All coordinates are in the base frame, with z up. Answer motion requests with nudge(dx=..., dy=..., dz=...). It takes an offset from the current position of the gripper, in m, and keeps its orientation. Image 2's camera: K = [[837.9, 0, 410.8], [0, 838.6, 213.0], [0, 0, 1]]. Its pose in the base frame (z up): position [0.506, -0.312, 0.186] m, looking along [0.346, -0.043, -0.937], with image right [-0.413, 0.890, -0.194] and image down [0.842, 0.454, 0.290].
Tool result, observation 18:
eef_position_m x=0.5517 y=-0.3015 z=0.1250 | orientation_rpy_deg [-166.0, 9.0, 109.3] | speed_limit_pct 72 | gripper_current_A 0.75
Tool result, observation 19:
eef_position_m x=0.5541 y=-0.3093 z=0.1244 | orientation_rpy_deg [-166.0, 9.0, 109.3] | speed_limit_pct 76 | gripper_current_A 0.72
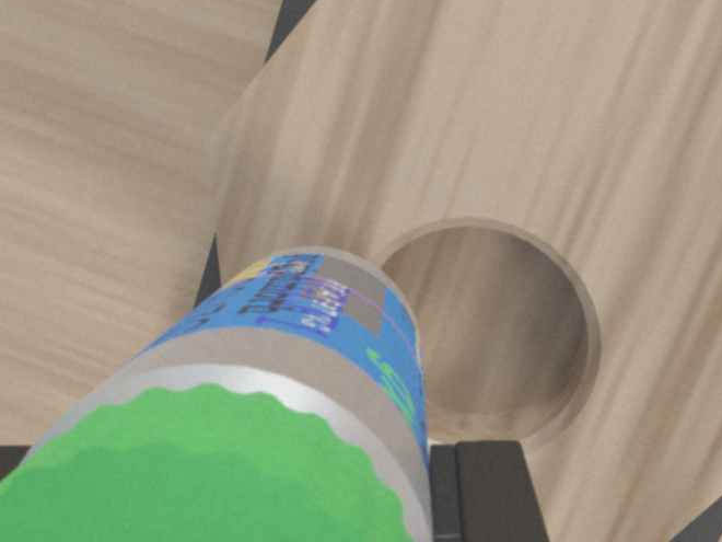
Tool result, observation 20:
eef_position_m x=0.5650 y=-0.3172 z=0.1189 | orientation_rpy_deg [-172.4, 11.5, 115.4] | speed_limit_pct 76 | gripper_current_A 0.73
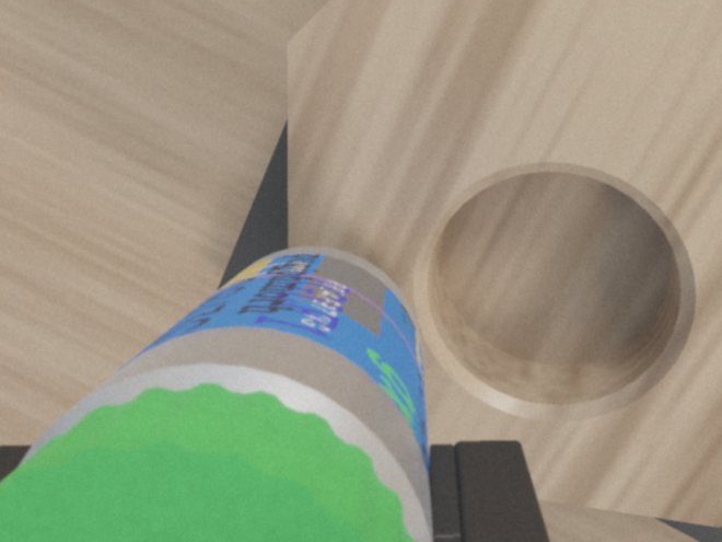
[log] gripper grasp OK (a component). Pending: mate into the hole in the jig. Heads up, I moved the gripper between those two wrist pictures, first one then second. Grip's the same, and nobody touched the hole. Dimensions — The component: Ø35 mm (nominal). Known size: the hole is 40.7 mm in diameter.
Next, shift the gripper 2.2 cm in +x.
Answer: nudge(dx=0.0220, dy=0.0000, dz=0.0000)
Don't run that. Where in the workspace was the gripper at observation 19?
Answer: x=0.5541 y=-0.3093 z=0.1244
